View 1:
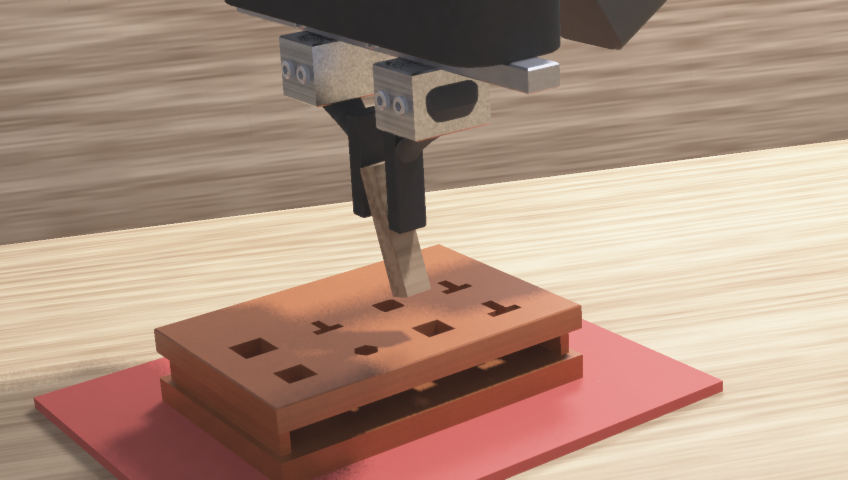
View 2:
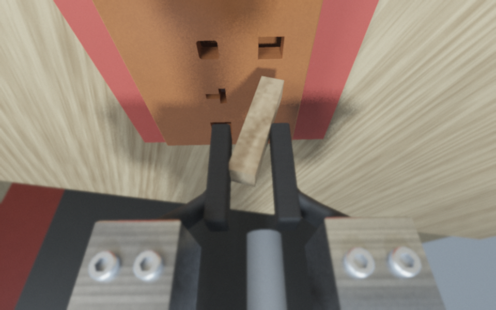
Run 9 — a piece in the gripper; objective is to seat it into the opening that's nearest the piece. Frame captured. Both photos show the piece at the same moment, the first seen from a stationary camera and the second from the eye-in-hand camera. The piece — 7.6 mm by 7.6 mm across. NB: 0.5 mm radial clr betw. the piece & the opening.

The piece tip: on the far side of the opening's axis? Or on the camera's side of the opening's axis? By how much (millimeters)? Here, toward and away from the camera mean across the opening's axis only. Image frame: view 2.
far side, 6.2 mm
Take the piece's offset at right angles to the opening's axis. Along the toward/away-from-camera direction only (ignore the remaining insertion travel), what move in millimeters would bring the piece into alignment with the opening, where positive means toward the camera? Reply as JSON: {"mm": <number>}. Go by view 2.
{"mm": 6.2}
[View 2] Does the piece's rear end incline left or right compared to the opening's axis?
left
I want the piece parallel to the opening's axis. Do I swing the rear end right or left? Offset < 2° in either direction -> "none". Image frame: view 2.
right
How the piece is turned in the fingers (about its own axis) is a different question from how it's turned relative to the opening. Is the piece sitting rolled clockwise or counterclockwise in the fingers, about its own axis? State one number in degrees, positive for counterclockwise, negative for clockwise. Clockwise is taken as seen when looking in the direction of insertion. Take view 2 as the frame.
0
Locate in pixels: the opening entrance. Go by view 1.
(433, 328)
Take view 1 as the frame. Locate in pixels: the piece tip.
(412, 293)
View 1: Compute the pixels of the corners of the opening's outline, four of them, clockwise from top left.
(411, 327), (436, 319), (455, 328), (429, 337)
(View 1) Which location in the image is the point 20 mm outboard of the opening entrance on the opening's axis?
(429, 259)
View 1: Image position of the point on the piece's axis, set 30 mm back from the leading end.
(383, 184)
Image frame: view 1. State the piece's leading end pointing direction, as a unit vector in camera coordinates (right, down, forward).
[0.25, 0.96, 0.12]
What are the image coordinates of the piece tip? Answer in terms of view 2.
(272, 86)
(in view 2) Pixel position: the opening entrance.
(270, 48)
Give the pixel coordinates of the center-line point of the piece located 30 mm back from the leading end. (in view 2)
(247, 160)
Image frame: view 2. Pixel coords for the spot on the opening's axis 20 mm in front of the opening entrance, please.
(274, 89)
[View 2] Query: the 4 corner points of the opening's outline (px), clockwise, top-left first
(258, 37), (284, 36), (282, 59), (258, 59)
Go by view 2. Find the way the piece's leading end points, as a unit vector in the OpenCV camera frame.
[0.28, -0.83, 0.48]
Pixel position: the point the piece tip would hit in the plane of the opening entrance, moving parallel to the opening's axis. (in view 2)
(270, 63)
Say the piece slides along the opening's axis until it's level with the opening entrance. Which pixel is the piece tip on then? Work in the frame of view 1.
(414, 334)
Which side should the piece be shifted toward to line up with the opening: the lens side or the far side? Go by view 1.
the far side
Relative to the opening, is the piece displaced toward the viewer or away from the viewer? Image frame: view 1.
Toward the viewer
